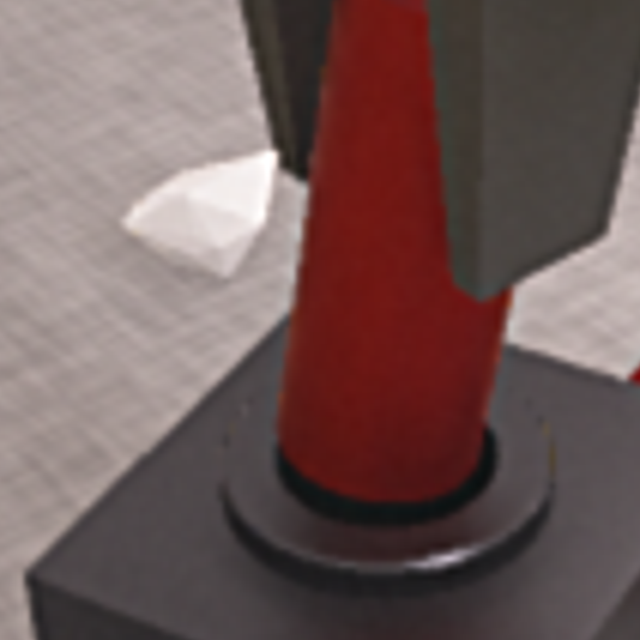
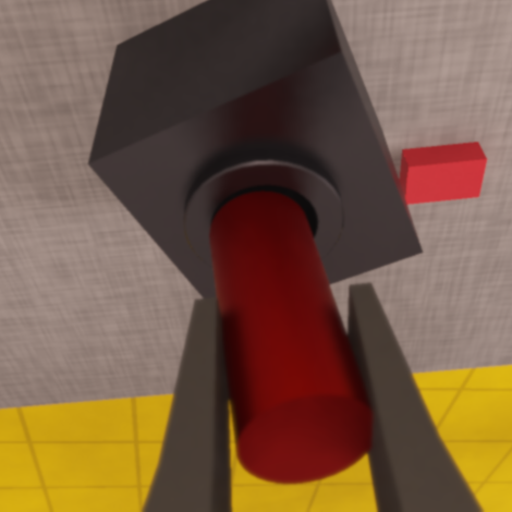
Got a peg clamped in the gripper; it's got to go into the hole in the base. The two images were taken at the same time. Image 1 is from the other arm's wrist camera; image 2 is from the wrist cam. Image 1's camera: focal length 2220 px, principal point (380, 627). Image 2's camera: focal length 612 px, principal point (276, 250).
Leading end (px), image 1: (377, 434)
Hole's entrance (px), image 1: (386, 454)
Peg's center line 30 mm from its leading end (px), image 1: (423, 178)
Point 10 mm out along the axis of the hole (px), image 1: (384, 374)
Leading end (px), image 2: (259, 233)
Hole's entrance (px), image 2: (264, 226)
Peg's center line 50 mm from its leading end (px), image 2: (306, 435)
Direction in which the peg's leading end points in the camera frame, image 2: [-0.16, -0.60, 0.78]
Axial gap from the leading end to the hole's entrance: 1.8 mm
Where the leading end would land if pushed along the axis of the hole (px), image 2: (258, 227)
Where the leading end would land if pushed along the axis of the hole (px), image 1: (377, 449)
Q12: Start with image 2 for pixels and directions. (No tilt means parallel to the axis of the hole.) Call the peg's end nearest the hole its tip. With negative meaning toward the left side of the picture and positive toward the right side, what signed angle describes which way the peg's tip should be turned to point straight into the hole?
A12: +6°
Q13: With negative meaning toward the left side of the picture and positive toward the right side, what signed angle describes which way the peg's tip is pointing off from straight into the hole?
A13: -6°
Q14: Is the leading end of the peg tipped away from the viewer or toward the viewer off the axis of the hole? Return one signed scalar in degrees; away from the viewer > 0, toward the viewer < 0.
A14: 7
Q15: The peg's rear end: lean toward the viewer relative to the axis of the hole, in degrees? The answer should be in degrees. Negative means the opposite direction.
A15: 7
